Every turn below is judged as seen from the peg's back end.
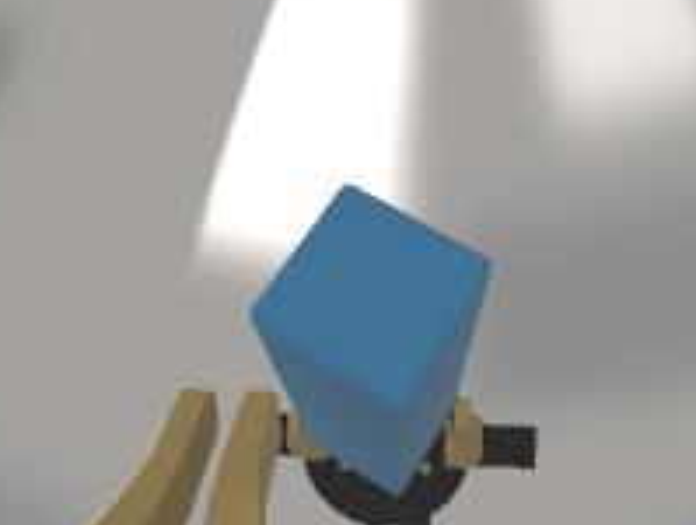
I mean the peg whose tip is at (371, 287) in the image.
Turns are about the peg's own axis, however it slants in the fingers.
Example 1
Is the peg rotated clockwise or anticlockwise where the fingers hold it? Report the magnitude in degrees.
anticlockwise, 28°
